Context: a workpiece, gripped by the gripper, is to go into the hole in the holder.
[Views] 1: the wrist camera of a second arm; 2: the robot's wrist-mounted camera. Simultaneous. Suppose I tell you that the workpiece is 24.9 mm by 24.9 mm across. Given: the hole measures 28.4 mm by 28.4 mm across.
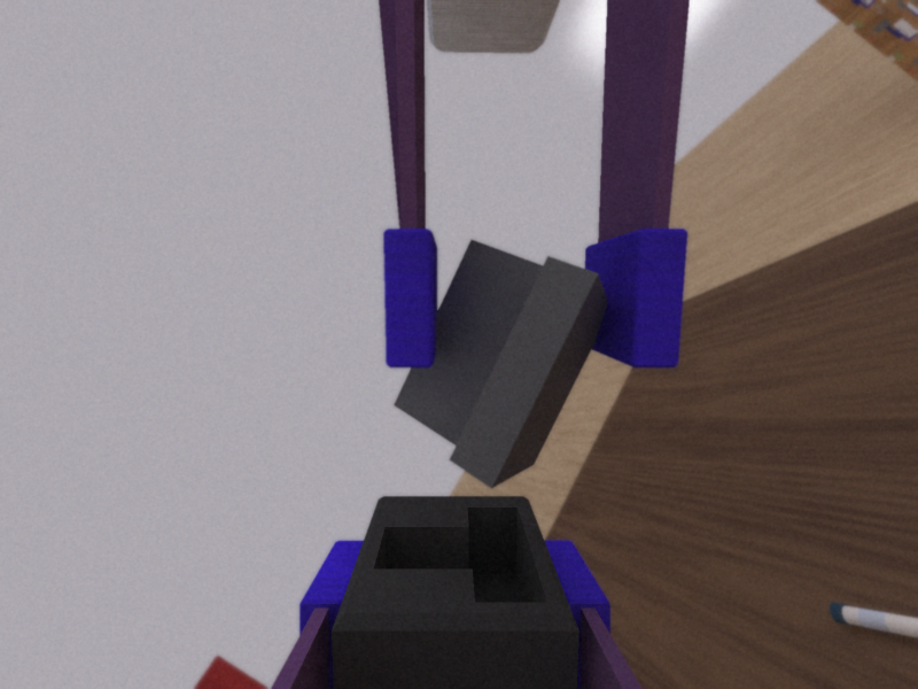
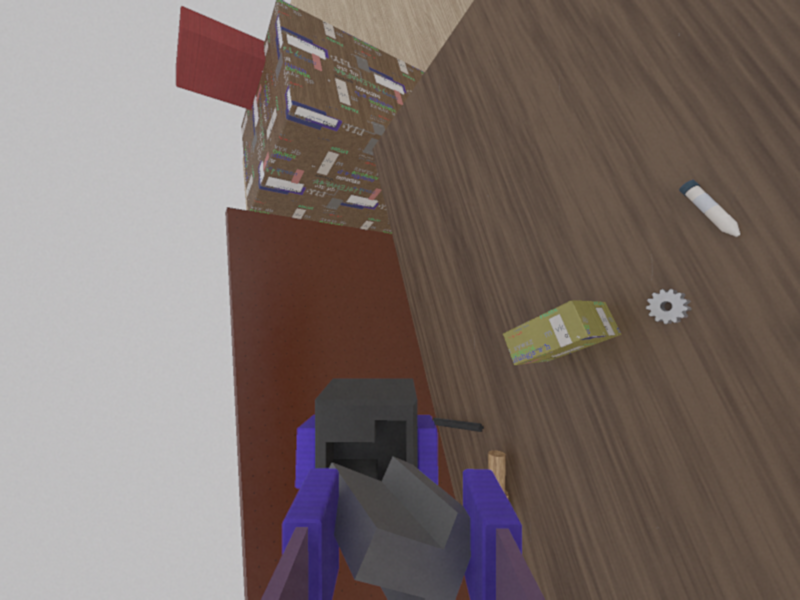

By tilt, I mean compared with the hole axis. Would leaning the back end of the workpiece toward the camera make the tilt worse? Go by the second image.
Yes
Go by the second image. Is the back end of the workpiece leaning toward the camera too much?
Yes
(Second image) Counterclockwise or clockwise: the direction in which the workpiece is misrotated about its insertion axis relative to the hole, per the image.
clockwise
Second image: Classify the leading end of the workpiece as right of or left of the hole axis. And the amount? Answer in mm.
0 mm
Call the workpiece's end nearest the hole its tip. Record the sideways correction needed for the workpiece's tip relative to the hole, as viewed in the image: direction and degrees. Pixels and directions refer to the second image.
Right, 24°
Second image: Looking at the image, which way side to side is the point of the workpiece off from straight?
Left
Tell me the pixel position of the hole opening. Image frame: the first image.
[454, 546]
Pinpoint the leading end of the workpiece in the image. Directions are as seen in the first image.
[457, 437]
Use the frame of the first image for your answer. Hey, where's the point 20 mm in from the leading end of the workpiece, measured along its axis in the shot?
[504, 339]
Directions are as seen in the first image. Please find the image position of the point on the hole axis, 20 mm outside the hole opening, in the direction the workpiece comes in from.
[454, 444]
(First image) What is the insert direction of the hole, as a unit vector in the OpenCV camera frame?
[0.00, 0.99, 0.12]
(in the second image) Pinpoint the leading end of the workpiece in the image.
[361, 492]
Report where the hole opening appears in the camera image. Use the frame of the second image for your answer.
[366, 460]
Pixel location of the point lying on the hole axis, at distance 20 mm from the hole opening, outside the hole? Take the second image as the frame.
[360, 491]
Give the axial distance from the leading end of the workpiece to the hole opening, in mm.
21 mm
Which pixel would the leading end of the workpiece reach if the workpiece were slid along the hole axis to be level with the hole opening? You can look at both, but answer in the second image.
[367, 460]
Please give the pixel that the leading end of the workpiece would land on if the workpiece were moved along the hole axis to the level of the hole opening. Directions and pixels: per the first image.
[457, 545]
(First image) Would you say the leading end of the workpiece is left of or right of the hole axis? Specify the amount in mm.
0 mm
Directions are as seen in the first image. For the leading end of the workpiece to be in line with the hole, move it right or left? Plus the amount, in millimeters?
0 mm
